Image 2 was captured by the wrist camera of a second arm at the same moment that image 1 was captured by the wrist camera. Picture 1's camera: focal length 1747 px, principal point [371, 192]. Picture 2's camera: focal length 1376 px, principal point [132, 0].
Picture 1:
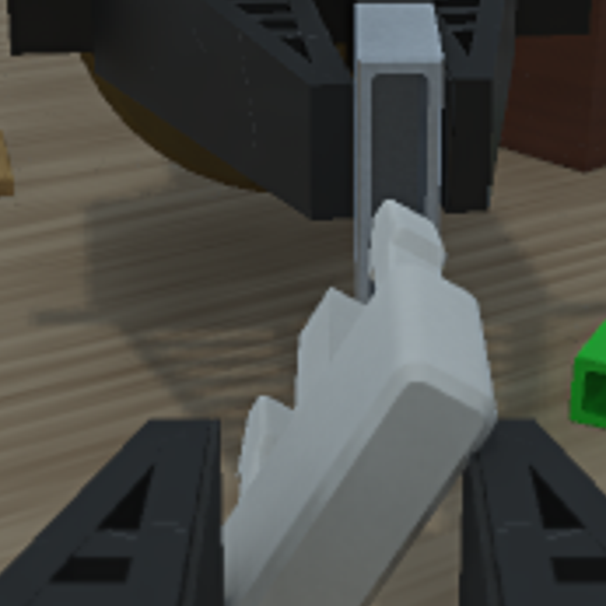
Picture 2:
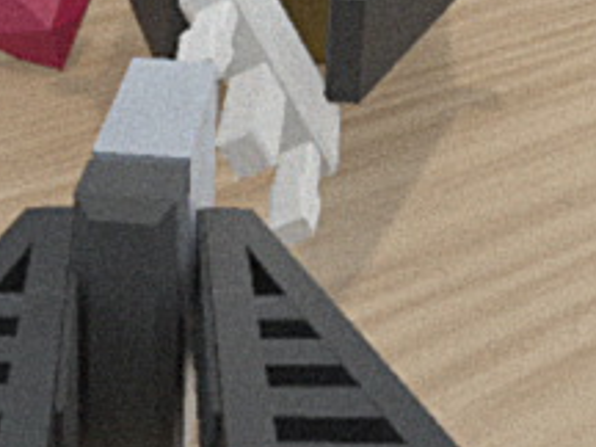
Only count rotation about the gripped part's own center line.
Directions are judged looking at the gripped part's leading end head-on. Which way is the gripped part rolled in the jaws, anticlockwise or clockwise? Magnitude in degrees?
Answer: anticlockwise, 30 deg
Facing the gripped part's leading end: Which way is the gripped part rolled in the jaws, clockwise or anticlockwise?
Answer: anticlockwise
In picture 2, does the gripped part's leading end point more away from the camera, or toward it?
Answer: toward
